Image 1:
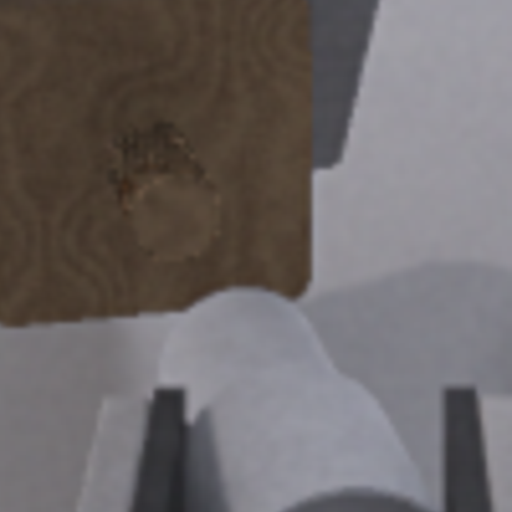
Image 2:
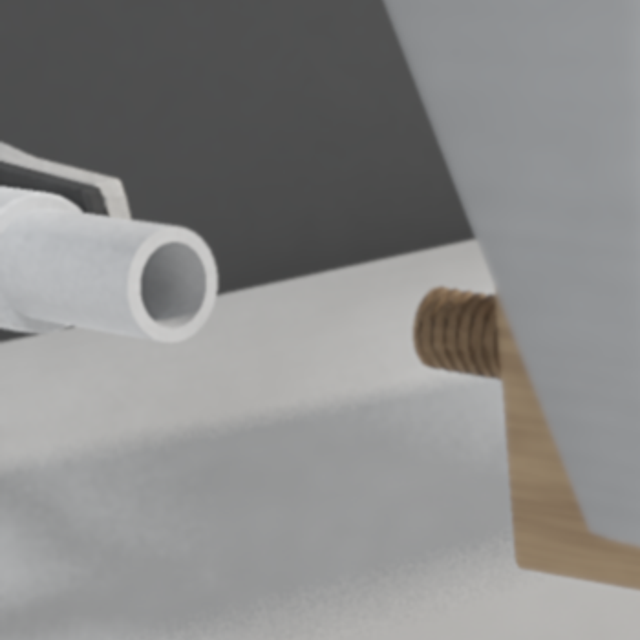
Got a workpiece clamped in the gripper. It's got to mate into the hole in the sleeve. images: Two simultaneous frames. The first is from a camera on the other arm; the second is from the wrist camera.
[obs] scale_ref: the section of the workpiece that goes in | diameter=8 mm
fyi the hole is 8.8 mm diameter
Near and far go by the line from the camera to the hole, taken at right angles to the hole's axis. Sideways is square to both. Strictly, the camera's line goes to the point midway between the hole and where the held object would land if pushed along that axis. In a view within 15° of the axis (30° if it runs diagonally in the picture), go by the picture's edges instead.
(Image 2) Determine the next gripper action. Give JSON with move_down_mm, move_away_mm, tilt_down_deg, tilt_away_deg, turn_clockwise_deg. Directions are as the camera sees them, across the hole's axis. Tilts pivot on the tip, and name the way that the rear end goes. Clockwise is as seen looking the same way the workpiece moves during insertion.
{"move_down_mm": 0.0, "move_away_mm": 0.1, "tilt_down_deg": 0, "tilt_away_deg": 0, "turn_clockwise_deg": 0}

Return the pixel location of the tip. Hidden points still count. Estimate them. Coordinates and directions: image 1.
(176, 218)

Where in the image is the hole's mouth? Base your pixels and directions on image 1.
(239, 364)

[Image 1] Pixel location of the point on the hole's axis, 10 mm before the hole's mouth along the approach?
(215, 310)

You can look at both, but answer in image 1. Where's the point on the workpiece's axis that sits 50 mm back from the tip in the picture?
(101, 52)

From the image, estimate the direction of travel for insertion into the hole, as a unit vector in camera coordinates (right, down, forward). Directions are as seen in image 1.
[0.23, 0.20, -0.95]

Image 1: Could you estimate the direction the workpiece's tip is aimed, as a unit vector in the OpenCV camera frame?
[0.23, 0.20, -0.95]

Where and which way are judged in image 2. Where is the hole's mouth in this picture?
(174, 285)

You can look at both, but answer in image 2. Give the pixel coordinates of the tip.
(434, 327)

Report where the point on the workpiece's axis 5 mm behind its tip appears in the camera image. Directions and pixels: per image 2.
(481, 334)

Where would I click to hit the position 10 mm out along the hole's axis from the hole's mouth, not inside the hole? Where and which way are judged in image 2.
(257, 298)

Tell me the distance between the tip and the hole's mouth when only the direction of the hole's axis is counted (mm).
30 mm

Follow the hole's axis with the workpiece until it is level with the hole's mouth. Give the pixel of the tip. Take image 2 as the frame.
(173, 284)

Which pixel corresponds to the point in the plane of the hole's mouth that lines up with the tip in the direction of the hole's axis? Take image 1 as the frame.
(240, 363)

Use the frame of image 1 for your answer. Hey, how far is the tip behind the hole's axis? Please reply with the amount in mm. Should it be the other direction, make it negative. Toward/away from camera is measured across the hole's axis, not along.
0
